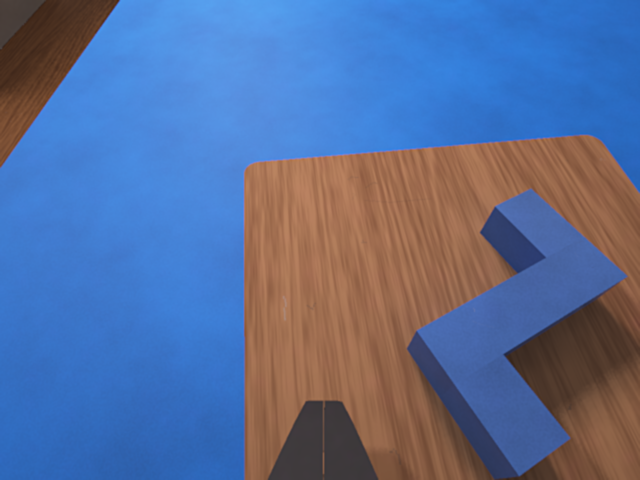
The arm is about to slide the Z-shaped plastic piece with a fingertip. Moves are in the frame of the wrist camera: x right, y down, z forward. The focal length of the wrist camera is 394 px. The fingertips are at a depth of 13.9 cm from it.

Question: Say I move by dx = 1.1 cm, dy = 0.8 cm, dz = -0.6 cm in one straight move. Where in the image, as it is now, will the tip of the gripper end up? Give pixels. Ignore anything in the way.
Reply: (356, 436)

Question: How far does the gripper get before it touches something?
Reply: All the way

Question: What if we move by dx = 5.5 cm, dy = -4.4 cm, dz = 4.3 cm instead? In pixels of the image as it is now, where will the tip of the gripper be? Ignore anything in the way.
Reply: (441, 271)

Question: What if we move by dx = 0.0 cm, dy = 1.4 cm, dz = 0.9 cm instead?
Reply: (323, 431)

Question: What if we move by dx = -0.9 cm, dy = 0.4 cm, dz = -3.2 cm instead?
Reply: (293, 468)

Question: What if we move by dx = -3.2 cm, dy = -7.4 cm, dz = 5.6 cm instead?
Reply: (258, 209)

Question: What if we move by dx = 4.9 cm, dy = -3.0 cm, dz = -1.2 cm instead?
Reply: (475, 329)

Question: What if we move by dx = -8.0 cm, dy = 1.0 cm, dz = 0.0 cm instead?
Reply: (97, 433)

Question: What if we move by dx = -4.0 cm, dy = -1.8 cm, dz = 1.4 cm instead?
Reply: (221, 343)

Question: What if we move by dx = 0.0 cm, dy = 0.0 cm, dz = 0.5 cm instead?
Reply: (323, 399)
